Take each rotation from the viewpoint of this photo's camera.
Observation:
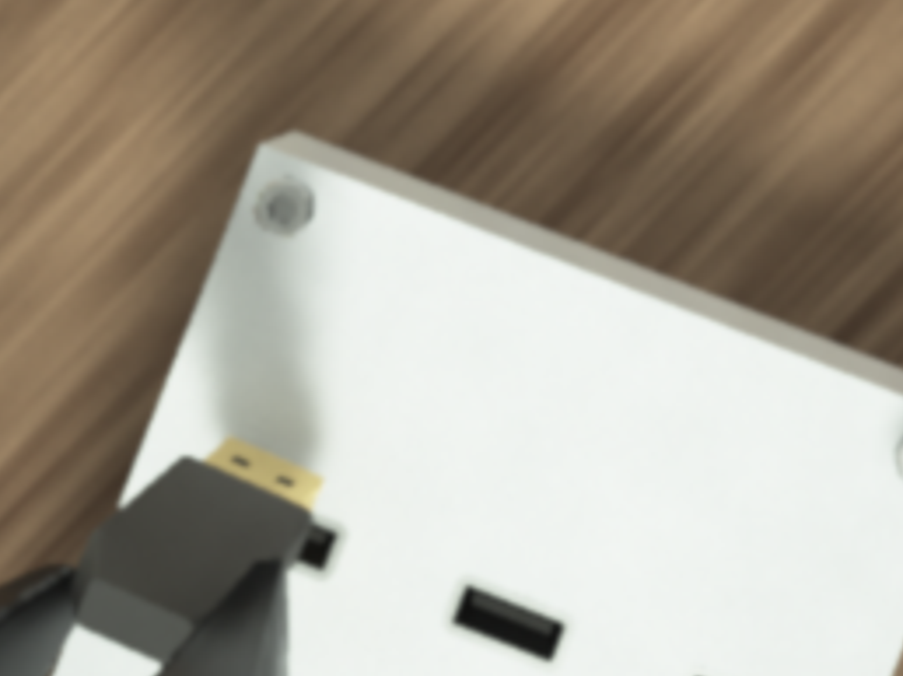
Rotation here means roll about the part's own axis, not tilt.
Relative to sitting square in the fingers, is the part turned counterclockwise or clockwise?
Clockwise
